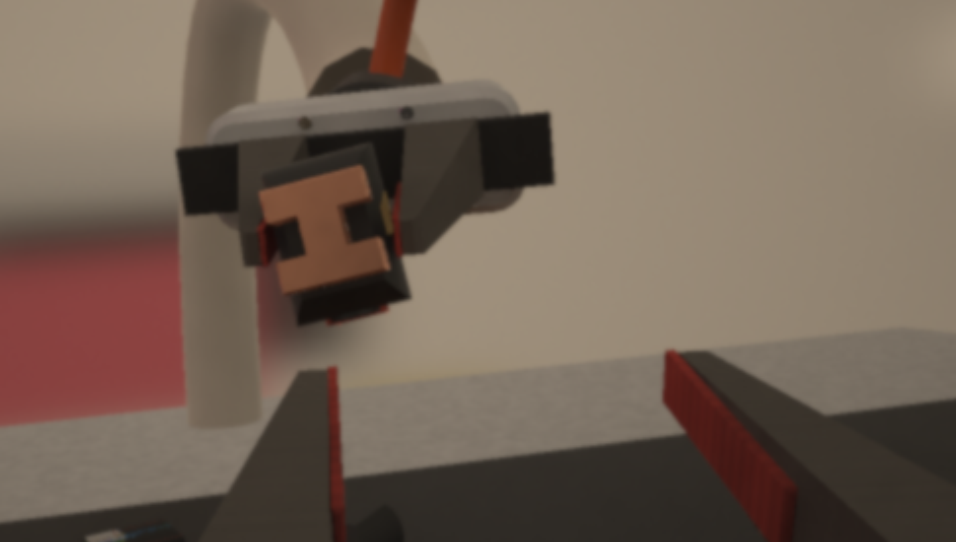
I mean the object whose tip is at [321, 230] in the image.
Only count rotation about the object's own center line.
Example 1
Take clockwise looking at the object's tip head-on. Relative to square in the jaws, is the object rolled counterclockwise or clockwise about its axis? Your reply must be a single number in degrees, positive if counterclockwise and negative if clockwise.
10
